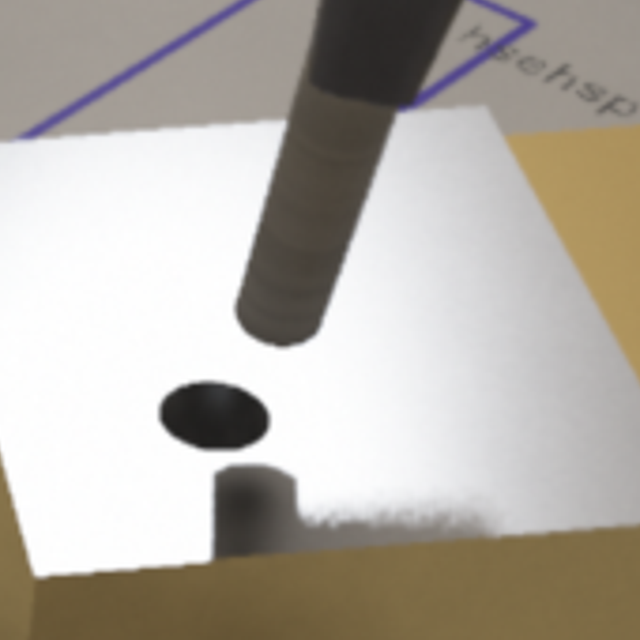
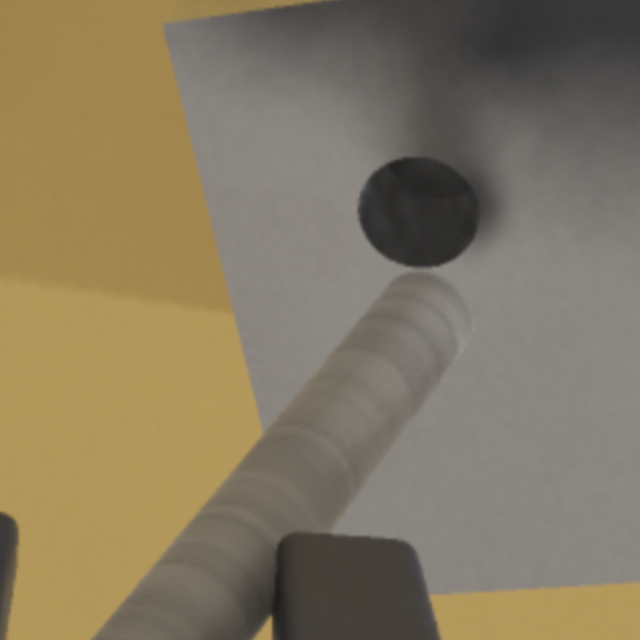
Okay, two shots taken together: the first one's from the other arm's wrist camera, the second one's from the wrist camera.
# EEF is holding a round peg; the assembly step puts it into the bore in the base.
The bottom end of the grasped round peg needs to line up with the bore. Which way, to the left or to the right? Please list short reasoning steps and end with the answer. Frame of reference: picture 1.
Leading end at (278, 312), bore at (214, 416)
Gap along the axis ≈ 7.6 mm
Pushed straight in, it lands at (261, 402)
Its miss has a component of 43.8 px to the right
Scale that way ≈ 15.26 px/mm
Offset = 43.8 / 15.26 = 2.9 mm
So: left
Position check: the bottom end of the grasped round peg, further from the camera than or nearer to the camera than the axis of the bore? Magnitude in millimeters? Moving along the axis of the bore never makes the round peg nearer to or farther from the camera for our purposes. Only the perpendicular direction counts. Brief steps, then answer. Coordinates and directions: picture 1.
Picture 1: leading end at (278, 312), bore at (214, 416)
Picture 2: leading end at (427, 315), bore at (418, 213)
Let g be the gap along the axis, d the offset away from picture 1's camera, and s the offset to the right in picture 1
s ≈ 2.9 mm
In picture 1 it looks 7.1 mm out along the axis: 0.77 g + 0.64 d - 0.01 s = 7.1
In picture 2 it looks 2.4 mm across the axis (right is positive): 1.0 d + 0.1 s = 2.4
Solving: g = 7.5 mm, d = 2.1 mm
So: further, 2.1 mm
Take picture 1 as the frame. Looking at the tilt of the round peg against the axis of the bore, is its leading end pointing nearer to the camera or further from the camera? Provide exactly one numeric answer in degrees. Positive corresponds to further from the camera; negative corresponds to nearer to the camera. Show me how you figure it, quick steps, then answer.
If it were straight, the round peg would be seen about 53° from end-on
It's seen about 40° from end-on
Its back end leans 53 - 40 = 13° nearer to the camera, so its leading end points further from the camera
So: 13
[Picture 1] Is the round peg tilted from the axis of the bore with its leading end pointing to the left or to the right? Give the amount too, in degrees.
left, 4 degrees
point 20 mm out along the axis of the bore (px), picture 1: (258, 165)
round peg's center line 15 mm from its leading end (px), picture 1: (328, 156)
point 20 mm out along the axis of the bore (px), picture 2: (369, 367)
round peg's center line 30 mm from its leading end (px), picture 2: (199, 607)
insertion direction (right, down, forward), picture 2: [0.19, -0.44, 0.88]
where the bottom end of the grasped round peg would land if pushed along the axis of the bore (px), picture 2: (442, 260)
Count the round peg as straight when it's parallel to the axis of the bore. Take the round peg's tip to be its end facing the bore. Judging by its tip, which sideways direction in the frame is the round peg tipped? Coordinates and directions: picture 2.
Right
